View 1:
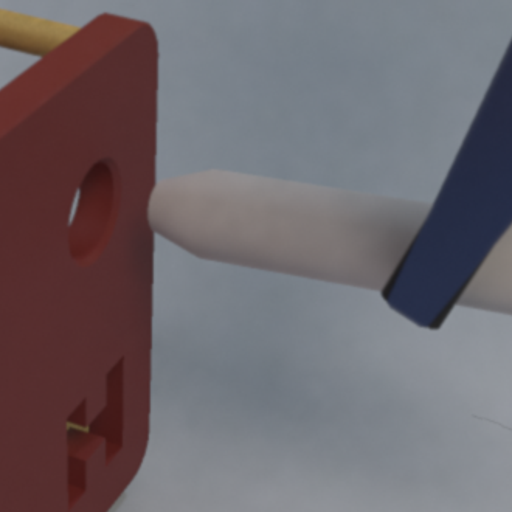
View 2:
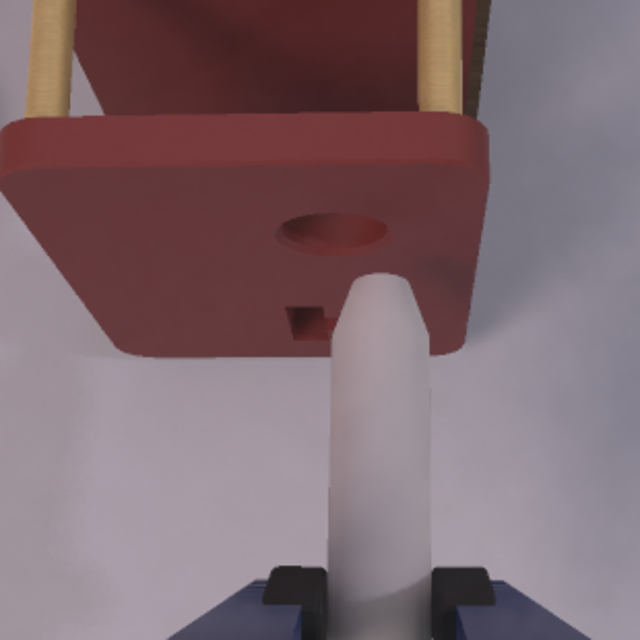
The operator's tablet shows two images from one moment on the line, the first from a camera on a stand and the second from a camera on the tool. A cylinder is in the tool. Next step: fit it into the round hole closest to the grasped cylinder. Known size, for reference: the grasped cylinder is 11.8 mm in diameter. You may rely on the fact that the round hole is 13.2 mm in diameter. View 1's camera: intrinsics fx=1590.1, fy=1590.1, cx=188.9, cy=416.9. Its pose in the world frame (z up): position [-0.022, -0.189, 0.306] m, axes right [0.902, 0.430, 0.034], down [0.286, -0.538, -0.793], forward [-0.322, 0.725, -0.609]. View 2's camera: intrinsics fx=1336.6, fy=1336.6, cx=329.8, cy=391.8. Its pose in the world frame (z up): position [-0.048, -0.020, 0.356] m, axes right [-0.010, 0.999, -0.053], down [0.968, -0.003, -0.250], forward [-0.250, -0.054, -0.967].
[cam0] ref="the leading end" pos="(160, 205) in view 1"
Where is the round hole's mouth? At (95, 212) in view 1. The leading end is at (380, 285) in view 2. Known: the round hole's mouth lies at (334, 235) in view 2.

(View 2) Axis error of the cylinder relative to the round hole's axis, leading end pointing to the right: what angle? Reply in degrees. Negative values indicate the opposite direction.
0

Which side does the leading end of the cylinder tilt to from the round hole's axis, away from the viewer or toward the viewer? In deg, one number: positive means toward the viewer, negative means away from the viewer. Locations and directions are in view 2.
-6
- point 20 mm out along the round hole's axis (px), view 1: (234, 251)
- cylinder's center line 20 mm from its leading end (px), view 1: (299, 229)
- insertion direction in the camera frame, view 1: [-0.90, -0.29, 0.32]
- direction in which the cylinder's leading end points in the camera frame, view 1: [-0.90, -0.20, 0.39]
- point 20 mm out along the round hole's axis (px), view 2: (332, 391)
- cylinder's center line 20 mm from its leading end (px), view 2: (379, 440)
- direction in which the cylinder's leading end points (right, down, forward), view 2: [0.02, -0.94, 0.35]
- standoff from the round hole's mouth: 6.6 mm
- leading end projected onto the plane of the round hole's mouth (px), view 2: (380, 235)
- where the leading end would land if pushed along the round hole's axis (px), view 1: (116, 193)

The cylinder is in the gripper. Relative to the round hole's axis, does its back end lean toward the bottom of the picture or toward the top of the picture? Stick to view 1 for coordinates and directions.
up

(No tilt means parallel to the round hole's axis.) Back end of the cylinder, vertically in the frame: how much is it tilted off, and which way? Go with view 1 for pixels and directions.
5°, up
